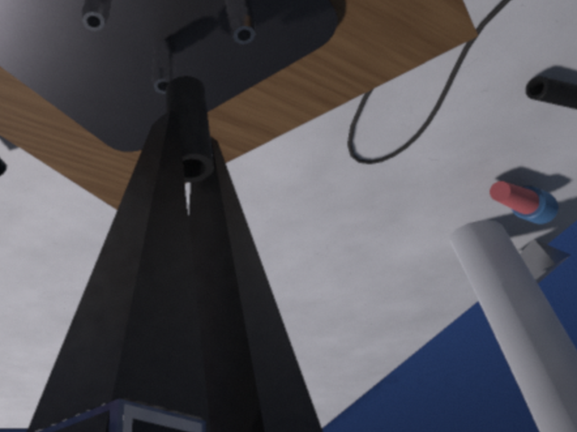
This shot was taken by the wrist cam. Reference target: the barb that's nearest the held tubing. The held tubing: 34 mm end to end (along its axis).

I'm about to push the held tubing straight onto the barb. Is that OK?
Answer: Not yet. Shift the held tubing 7.5 mm to the left and 0.6 mm away from the viewer. Then push it straight on.
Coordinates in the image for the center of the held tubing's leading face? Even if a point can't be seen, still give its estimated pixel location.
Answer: (185, 90)
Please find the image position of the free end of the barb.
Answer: (163, 86)
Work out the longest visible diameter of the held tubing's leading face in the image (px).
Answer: 39
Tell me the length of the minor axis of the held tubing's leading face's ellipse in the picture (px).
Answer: 29
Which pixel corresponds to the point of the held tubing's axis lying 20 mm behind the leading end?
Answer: (188, 133)
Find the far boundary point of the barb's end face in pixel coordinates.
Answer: (163, 93)
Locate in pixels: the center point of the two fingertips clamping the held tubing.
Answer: (185, 129)
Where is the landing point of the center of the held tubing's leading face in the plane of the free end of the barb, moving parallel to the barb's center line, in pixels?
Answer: (185, 85)
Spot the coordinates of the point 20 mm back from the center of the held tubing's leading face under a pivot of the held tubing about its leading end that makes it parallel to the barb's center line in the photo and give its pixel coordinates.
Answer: (186, 131)
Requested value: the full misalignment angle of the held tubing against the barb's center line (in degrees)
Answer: 3
